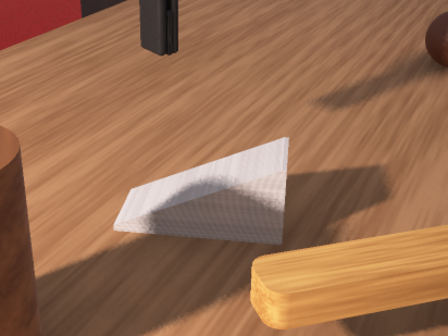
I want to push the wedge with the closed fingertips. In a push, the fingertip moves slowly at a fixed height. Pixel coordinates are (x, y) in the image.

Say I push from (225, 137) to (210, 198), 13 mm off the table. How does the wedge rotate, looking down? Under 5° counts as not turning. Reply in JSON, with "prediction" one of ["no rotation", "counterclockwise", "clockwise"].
{"prediction": "counterclockwise"}

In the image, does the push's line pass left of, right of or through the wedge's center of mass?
Left of it

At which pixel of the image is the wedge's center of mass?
(225, 196)

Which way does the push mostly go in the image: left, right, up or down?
down
